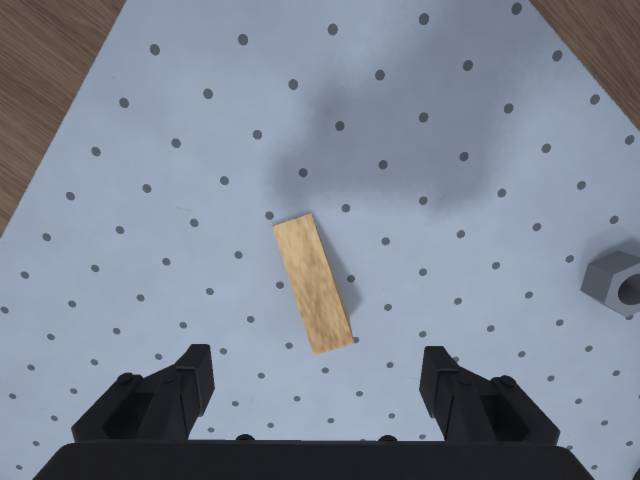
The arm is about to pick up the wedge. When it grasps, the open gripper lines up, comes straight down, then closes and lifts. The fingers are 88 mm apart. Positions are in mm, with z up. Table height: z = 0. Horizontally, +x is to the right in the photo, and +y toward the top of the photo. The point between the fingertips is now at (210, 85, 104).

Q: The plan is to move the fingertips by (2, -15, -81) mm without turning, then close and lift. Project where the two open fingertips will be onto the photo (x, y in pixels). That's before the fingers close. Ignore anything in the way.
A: (258, 303) and (382, 304)

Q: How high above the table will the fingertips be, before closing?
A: 22 mm

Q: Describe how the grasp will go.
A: It slips out of the fingers as they lift.

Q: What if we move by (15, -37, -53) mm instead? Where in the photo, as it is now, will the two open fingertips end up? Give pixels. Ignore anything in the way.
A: (271, 356) and (410, 357)

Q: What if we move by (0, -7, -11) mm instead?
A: (222, 364) and (412, 365)

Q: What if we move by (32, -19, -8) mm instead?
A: (292, 388) and (480, 390)

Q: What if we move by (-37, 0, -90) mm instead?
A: (205, 278) and (328, 279)

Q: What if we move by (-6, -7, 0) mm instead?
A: (200, 380) and (406, 382)

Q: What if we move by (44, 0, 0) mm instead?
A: (316, 367) and (524, 368)

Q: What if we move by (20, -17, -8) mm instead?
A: (265, 385) and (453, 386)
